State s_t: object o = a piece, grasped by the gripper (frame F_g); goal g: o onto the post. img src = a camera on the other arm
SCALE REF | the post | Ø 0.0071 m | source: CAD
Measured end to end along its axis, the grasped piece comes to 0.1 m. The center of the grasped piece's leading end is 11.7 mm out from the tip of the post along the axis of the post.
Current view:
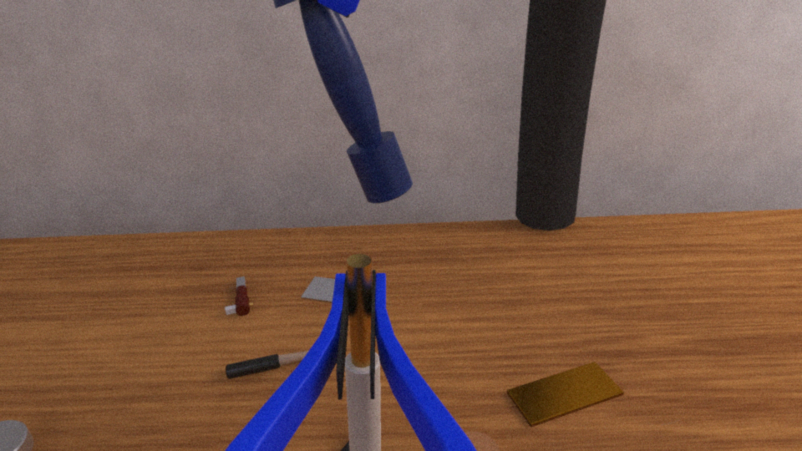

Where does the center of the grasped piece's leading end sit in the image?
[389, 191]
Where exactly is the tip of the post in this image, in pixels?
[359, 260]
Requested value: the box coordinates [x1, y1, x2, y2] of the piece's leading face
[367, 179, 412, 204]
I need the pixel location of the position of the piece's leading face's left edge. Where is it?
[367, 199]
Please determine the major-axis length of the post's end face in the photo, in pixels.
25 px
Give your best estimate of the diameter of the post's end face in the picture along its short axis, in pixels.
14 px
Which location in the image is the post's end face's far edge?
[359, 253]
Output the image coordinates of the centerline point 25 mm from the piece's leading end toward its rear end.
[359, 116]
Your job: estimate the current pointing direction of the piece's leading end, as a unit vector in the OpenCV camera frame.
[0.34, 0.84, 0.42]
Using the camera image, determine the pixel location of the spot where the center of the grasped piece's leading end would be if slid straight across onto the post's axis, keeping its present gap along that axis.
[357, 224]
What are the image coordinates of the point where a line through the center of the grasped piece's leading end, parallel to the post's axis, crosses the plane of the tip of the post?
[389, 224]
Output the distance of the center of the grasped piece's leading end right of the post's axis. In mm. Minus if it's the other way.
9.4
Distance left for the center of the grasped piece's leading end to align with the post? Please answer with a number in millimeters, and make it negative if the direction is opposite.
9.4
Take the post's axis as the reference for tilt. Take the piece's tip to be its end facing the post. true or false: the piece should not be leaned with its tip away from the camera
false
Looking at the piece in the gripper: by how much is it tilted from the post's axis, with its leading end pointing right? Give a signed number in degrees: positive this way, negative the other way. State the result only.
20
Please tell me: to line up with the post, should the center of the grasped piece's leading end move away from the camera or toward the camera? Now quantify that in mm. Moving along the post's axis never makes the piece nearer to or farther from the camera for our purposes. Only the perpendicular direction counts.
toward, 20.4 mm
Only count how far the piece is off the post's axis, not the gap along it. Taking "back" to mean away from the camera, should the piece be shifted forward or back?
forward
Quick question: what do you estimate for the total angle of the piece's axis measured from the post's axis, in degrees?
21 deg
